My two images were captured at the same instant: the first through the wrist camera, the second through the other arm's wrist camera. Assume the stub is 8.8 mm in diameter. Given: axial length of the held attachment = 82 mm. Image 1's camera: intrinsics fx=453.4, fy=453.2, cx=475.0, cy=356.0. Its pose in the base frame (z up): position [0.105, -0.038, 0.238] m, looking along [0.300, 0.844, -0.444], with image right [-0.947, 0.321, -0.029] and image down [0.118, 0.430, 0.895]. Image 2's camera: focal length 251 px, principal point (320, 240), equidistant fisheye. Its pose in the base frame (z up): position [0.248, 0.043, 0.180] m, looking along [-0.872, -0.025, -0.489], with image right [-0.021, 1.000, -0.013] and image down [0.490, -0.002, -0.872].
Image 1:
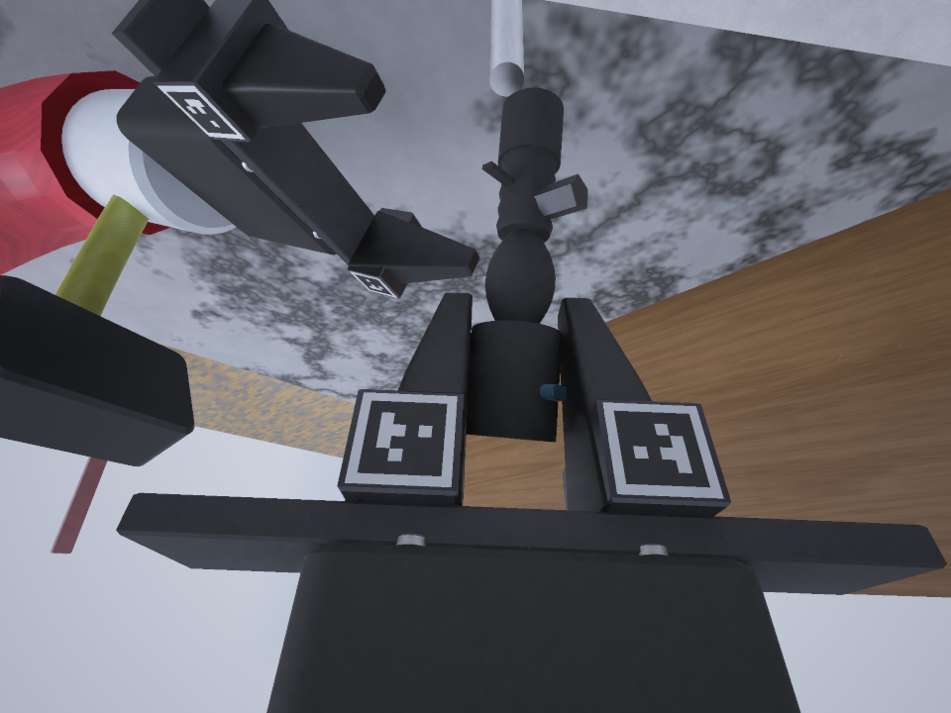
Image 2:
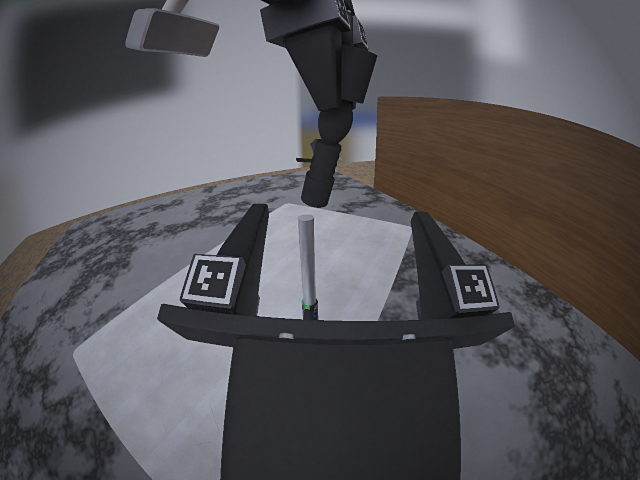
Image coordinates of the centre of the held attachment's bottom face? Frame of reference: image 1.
(532, 109)

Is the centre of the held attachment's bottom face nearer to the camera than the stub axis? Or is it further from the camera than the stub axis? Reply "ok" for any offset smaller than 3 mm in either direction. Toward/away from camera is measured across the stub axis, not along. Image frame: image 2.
Further

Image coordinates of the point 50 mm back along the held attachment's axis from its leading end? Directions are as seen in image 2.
(337, 112)

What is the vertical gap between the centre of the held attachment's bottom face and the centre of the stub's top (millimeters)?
7.7 mm

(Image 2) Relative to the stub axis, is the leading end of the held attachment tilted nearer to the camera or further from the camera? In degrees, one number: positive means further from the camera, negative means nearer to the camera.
10

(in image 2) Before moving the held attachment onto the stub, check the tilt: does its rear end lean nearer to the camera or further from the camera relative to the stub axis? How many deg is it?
Nearer, 10 deg

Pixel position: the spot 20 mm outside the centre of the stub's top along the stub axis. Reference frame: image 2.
(304, 182)

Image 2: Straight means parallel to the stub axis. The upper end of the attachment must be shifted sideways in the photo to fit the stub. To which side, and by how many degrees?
Left, 14°

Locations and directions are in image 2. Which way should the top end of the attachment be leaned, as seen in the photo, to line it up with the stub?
Left

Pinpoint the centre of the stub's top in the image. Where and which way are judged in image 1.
(506, 79)

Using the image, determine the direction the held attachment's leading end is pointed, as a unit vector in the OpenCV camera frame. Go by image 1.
[0.09, -0.98, 0.18]

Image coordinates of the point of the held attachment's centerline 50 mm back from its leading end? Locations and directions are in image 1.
(518, 300)

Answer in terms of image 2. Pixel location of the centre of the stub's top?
(305, 217)

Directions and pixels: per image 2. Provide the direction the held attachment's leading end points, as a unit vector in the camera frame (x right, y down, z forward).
[-0.23, 0.76, 0.60]

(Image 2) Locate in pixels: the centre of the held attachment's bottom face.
(314, 200)

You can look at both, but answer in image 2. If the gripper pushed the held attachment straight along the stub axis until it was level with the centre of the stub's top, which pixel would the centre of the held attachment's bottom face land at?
(314, 213)

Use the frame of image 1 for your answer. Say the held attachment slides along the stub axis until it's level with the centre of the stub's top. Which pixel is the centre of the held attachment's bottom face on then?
(532, 90)

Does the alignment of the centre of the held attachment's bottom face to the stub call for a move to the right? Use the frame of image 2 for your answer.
No

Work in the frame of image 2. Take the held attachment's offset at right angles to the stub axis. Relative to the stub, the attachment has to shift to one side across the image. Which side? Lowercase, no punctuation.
left

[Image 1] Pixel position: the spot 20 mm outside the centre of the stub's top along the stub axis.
(507, 133)
